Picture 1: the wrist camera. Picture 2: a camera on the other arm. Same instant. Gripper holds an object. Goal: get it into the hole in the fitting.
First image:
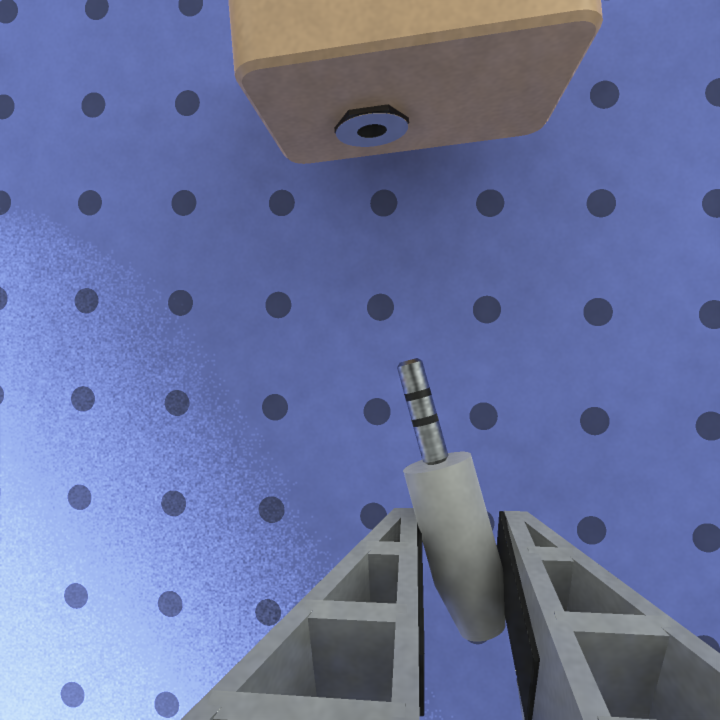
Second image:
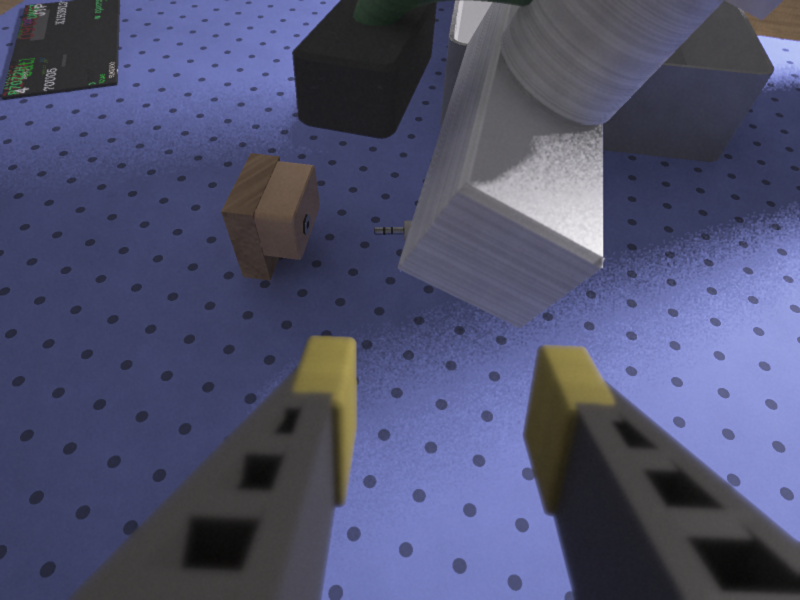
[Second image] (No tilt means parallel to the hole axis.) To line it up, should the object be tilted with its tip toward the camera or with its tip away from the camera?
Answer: Tilt it 7° with its tip away from the camera.

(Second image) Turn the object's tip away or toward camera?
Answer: away

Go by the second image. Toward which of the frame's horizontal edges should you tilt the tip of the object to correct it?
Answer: Toward the top edge

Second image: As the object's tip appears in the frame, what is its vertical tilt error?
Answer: Tip tilted down

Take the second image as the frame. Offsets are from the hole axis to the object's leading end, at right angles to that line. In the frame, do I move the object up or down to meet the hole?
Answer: down

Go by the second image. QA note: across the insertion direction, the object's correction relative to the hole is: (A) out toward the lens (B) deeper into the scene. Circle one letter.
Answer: A

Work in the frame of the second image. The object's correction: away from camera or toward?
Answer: Toward the camera.

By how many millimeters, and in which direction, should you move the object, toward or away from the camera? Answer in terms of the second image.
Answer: 2.0 mm toward the camera
